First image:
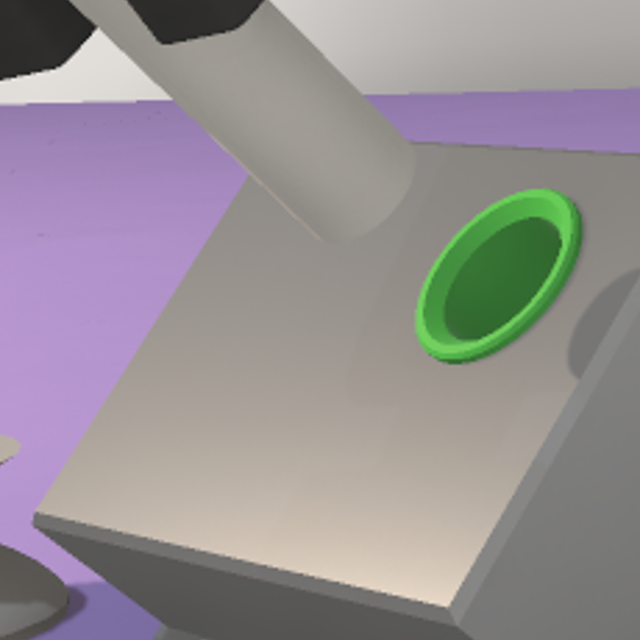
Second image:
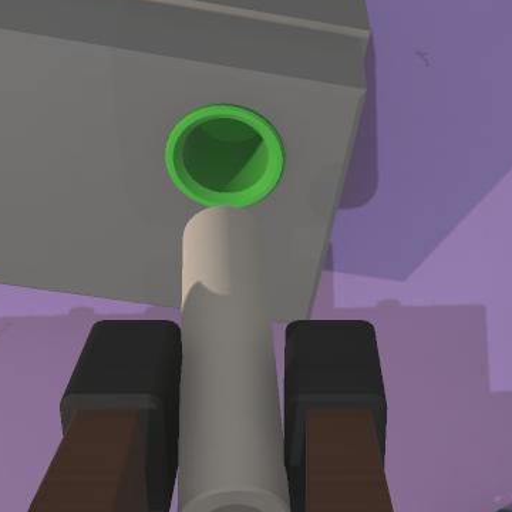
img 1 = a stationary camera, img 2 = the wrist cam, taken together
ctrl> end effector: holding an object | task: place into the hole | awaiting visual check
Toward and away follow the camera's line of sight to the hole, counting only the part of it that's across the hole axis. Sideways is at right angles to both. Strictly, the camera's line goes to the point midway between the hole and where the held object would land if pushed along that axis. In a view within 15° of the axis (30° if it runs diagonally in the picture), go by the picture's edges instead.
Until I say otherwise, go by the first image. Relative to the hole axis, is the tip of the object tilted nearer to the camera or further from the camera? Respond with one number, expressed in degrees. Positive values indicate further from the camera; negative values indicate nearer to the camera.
4
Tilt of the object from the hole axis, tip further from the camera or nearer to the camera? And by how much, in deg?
Further, 4°
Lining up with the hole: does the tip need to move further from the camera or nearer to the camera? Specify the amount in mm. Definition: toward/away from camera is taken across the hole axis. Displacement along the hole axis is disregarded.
Further, 2 mm
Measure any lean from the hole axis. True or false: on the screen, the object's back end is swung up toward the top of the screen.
True
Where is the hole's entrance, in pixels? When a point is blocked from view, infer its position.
(493,270)
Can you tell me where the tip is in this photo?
(362,189)
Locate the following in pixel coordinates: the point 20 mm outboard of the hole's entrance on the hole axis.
(347,138)
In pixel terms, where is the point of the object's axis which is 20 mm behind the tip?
(218,47)
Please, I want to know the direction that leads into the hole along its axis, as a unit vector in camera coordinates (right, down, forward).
[0.60, 0.57, 0.56]
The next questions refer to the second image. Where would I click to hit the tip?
(223,238)
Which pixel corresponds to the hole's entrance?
(225,160)
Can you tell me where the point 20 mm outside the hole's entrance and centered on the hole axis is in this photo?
(215,233)
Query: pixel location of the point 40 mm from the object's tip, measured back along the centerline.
(231,450)
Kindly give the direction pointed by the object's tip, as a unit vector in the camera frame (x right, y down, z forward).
[-0.09, -0.58, 0.81]
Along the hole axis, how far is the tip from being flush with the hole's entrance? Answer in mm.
17 mm
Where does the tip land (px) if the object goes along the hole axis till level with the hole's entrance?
(229,178)
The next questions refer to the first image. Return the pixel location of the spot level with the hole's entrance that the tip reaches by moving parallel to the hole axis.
(484,299)
